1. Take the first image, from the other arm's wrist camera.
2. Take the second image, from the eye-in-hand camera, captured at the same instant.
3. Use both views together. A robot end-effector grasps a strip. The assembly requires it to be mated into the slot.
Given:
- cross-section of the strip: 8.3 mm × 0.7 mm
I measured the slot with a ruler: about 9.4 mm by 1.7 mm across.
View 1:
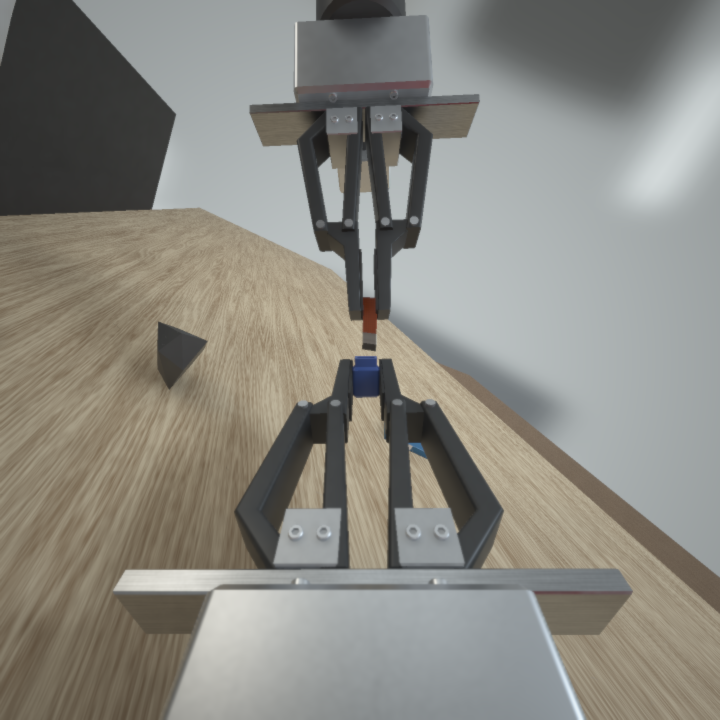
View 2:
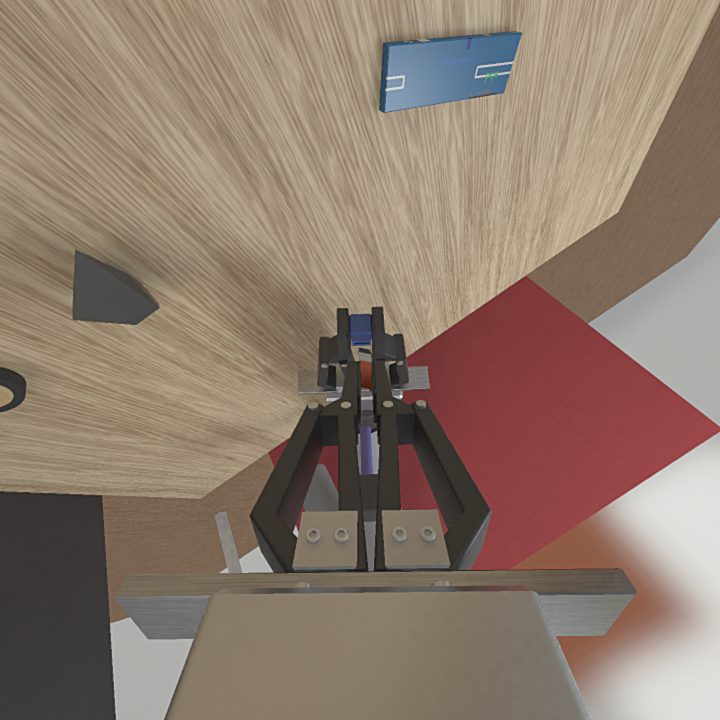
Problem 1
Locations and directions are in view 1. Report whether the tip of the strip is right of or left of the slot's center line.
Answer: right
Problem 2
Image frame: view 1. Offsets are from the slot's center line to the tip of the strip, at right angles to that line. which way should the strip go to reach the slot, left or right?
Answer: left
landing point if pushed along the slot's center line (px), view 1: [369, 357]
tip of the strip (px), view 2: [364, 348]
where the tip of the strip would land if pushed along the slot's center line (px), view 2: [364, 343]
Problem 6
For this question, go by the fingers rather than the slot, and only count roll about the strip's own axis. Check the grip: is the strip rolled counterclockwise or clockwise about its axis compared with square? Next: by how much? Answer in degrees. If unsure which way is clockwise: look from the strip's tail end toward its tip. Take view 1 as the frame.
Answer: Unclear from this view: probably between 35° clockwise and 4° clockwise. I'd look again from closer, or from another side.
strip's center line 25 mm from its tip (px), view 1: [370, 305]
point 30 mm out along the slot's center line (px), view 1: [365, 303]
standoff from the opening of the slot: 4.1 mm
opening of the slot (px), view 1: [365, 357]
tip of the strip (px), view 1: [369, 350]
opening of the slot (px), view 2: [361, 343]
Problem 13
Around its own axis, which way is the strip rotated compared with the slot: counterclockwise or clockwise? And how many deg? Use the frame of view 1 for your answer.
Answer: Hard to tell from this view: somewhere between 52° clockwise and 21° clockwise. A closer look or another angle would help.
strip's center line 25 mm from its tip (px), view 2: [367, 382]
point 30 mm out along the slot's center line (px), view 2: [362, 383]
